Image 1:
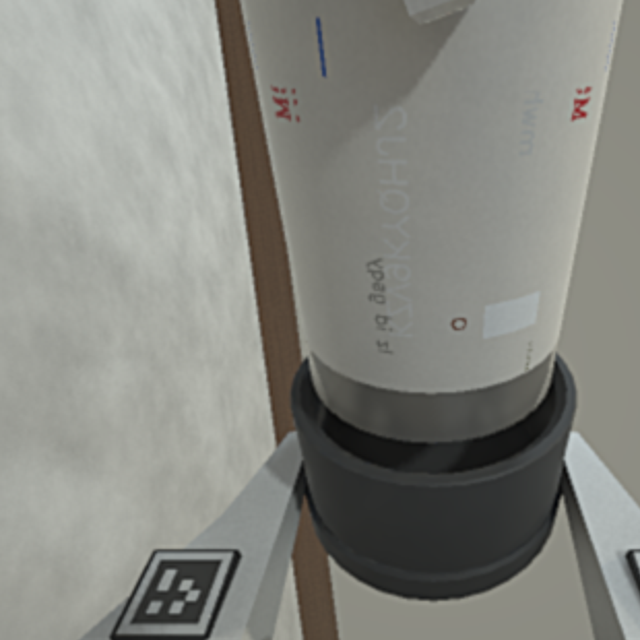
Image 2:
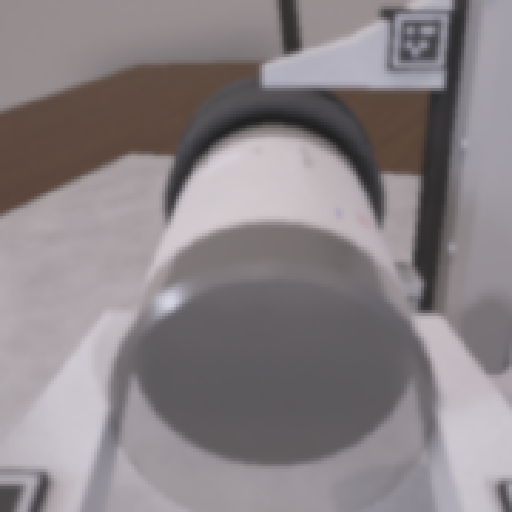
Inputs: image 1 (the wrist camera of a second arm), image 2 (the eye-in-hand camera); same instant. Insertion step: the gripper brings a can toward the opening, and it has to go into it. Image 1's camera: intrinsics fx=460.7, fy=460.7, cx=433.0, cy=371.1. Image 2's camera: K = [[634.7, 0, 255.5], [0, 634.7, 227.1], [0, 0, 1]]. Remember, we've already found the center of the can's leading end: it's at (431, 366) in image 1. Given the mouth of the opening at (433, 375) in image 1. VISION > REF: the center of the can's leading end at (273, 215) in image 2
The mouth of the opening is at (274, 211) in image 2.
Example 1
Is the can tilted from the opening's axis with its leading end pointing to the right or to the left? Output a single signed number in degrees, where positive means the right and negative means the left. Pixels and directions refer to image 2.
0
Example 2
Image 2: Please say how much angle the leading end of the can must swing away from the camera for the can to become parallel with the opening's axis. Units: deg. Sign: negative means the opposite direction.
0
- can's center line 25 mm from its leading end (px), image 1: (431, 264)
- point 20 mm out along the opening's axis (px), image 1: (433, 298)
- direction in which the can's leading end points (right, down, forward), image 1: [0.00, 0.81, 0.59]
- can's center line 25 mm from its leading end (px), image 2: (272, 249)
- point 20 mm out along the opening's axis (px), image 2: (274, 237)
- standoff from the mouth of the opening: 2.3 mm
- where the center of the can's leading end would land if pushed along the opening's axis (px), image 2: (273, 212)
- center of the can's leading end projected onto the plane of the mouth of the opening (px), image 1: (431, 374)
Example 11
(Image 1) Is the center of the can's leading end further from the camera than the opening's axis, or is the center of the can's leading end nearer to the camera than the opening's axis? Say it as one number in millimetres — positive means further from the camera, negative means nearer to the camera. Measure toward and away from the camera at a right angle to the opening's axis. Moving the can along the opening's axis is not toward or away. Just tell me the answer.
0.3
